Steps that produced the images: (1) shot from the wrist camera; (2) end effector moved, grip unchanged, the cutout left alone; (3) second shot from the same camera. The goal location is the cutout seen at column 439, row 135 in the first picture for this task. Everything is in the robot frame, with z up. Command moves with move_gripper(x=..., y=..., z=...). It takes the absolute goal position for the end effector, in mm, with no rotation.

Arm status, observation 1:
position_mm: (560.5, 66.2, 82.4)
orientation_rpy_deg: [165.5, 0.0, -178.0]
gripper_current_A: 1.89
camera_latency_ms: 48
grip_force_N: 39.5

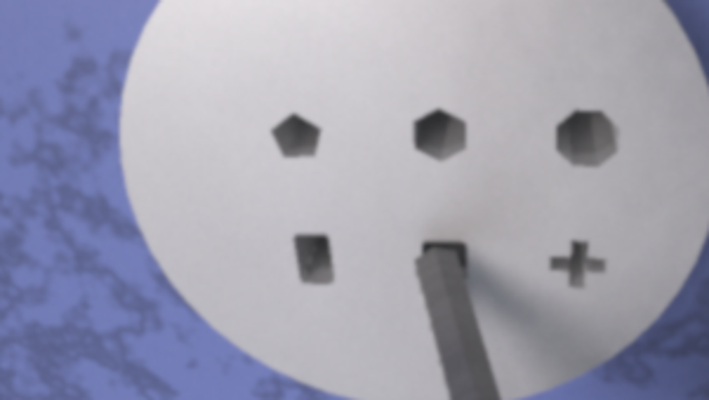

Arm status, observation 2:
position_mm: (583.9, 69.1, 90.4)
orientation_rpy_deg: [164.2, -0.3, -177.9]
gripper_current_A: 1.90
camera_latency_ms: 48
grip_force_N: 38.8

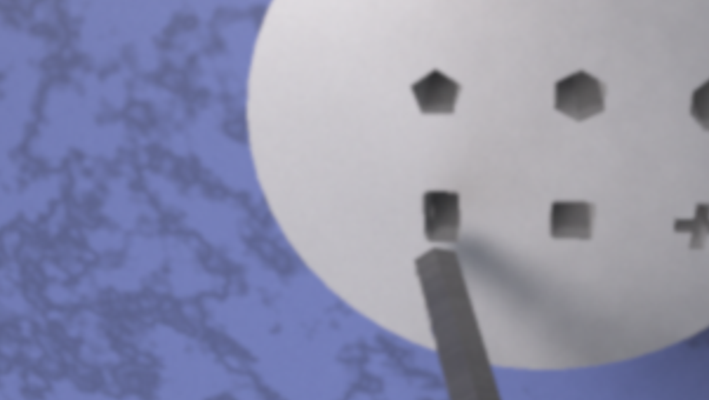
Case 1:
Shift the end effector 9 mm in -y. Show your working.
Now at (583.9, 69.1, 90.4)
Move by (0.0, -9.0, 0.0)
x: 583.9 + 0.0 = 583.9
y: 69.1 - 9.0 = 60.1
z: 90.4 + 0.0 = 90.4
Final answer: move_gripper(x=583.9, y=60.1, z=90.4)
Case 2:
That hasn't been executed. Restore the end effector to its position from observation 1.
move_gripper(x=560.5, y=66.2, z=82.4)
